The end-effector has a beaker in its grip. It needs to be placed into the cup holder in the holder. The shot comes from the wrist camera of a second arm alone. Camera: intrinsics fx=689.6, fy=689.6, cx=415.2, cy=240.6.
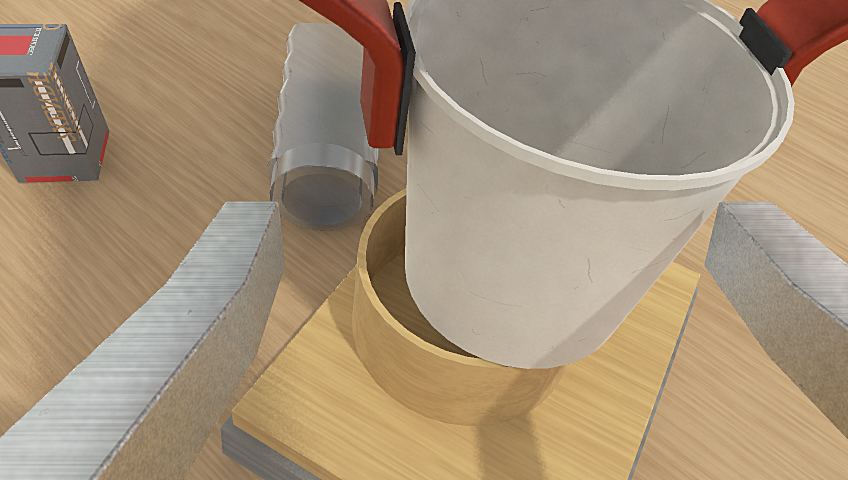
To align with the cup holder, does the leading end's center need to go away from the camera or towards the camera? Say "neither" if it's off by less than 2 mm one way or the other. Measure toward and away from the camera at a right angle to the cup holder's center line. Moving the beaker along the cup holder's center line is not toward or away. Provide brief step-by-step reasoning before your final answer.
Leading end at (514, 272), cup holder at (479, 261)
Gap along the axis ≈ 0.8 mm
Pushed straight in, it lands at (513, 274)
Its miss has a component of 2.6 px towards the camera
Scale that way ≈ 3.07 px/mm
Offset = 2.6 / 3.07 = 0.8 mm
Final answer: neither
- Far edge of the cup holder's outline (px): (505, 189)
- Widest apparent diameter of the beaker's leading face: 223 px
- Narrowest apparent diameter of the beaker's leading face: 165 px
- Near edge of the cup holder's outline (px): (448, 351)
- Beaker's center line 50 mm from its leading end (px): (575, 105)
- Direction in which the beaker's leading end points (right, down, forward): [-0.12, 0.66, 0.74]
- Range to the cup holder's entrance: 16.9 cm
